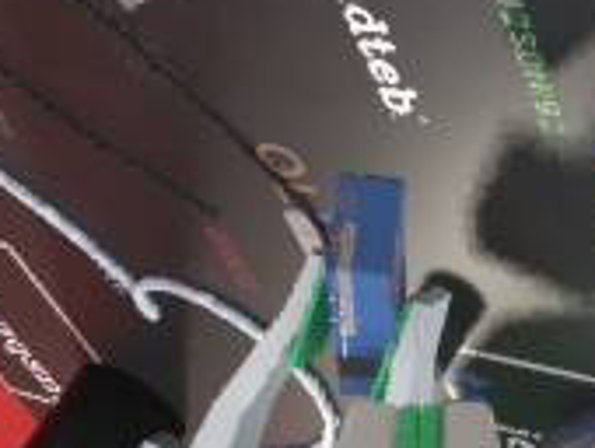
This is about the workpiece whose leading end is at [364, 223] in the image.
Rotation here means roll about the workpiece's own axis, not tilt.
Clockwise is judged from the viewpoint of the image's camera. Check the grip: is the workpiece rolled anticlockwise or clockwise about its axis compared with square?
Anticlockwise
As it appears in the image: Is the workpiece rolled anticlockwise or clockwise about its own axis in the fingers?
Anticlockwise
